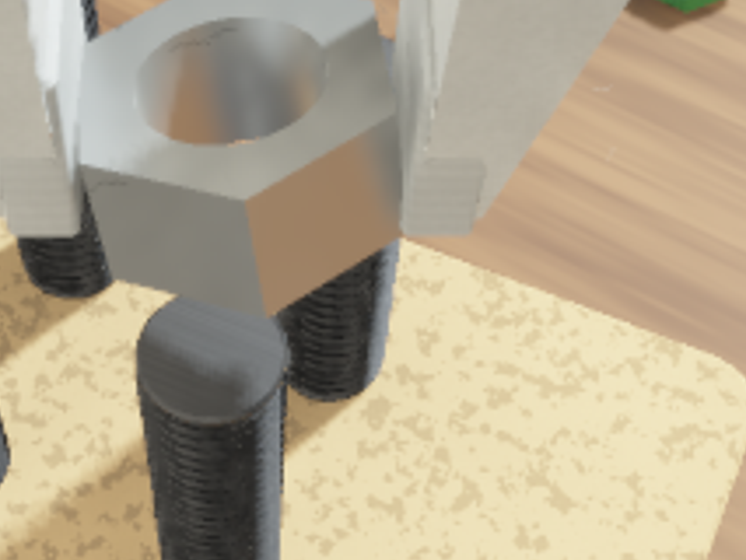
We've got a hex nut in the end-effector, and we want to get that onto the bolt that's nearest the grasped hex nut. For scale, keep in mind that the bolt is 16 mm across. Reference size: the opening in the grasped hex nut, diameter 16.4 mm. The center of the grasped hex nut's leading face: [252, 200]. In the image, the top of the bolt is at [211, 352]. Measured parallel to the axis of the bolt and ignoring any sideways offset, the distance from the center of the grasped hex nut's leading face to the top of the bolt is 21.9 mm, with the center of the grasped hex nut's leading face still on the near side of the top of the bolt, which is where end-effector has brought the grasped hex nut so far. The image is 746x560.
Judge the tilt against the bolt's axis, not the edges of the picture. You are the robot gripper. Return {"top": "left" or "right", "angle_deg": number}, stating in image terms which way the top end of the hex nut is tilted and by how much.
{"top": "left", "angle_deg": 7}

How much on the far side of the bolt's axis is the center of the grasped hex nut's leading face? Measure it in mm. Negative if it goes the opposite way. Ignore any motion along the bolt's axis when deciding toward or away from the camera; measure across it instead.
+3
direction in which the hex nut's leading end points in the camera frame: [0.14, 0.62, 0.78]
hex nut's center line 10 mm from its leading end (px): [236, 113]
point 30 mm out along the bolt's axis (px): [203, 179]

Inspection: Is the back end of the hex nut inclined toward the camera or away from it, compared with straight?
The back end is inclined 13° away from the camera.

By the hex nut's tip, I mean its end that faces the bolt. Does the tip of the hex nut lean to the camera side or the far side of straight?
It leans to the camera side, by 13°.
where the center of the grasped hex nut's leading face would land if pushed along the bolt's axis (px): [251, 323]
